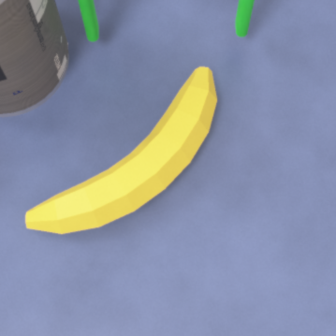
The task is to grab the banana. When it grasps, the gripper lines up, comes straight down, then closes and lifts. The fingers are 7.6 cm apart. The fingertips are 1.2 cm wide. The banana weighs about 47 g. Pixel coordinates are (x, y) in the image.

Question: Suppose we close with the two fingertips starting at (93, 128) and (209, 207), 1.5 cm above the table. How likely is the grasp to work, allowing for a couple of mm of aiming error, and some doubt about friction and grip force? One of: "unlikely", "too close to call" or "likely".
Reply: too close to call
